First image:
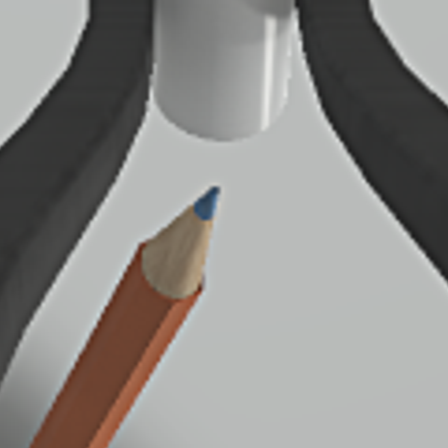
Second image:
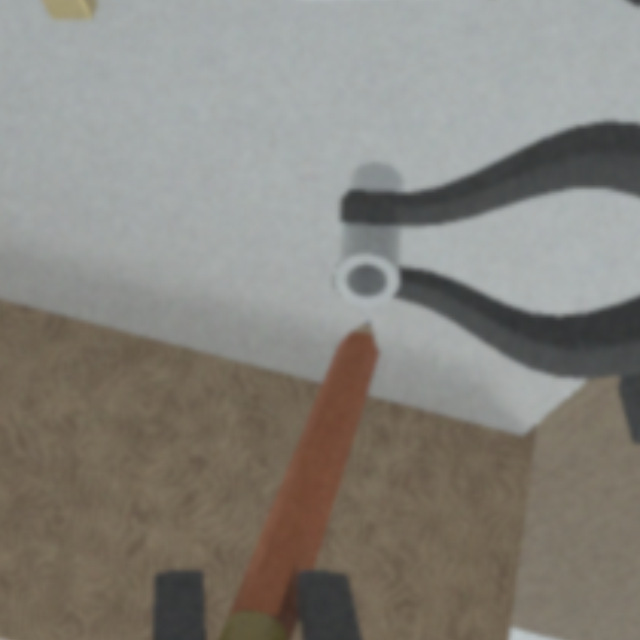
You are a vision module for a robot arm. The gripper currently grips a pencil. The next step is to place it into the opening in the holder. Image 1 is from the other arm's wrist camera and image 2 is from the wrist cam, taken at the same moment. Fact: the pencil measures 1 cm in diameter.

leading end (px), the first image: (215, 189)
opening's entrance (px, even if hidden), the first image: (218, 84)
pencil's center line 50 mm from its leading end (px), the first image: (105, 380)
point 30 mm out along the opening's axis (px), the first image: (210, 244)
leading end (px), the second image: (368, 321)
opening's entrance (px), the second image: (366, 280)
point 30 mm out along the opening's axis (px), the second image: (359, 353)
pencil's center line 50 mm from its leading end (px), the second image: (339, 405)
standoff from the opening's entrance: 17 mm
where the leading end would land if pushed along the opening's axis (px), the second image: (372, 281)
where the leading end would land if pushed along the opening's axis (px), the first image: (220, 94)
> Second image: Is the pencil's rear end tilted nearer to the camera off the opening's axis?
yes
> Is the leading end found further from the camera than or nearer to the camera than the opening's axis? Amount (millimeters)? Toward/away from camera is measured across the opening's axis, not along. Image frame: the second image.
0 mm
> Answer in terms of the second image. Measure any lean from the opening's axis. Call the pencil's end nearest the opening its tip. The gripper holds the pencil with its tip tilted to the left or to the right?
The tip is tilted to the right.
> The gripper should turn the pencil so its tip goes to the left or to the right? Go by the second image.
So the tip goes to the left.
